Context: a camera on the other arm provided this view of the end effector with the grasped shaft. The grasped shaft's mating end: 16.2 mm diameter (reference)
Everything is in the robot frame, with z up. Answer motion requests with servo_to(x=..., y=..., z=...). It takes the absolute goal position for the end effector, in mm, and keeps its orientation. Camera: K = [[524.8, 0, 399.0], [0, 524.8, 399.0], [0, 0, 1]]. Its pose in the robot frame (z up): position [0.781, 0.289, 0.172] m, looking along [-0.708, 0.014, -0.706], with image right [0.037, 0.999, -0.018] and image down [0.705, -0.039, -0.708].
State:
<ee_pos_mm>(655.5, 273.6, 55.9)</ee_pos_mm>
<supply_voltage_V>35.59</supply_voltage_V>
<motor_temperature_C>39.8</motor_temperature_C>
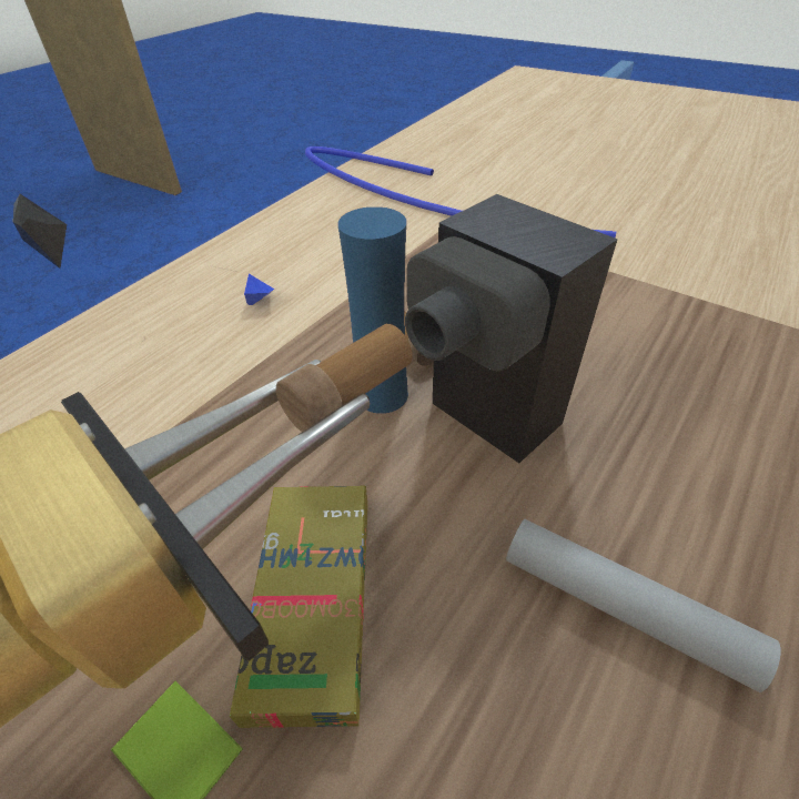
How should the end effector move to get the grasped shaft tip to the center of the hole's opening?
servo_to(x=647.4, y=284.4, z=53.8)
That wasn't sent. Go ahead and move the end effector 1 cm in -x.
servo_to(x=645.5, y=273.6, z=55.9)
